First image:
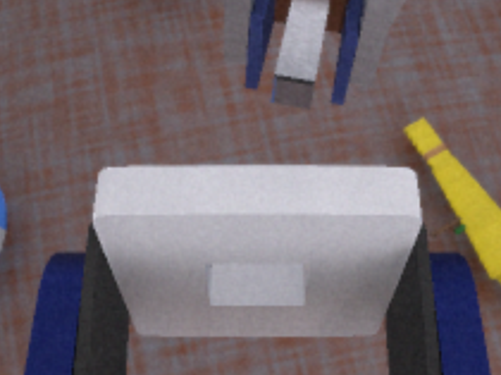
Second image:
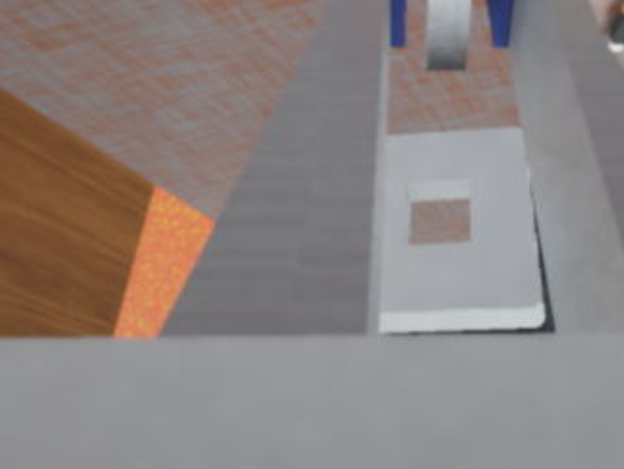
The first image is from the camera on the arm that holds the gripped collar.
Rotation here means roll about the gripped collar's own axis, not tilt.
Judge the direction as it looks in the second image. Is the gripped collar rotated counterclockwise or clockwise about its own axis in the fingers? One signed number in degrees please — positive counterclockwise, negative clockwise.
0

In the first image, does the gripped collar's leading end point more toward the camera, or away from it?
away
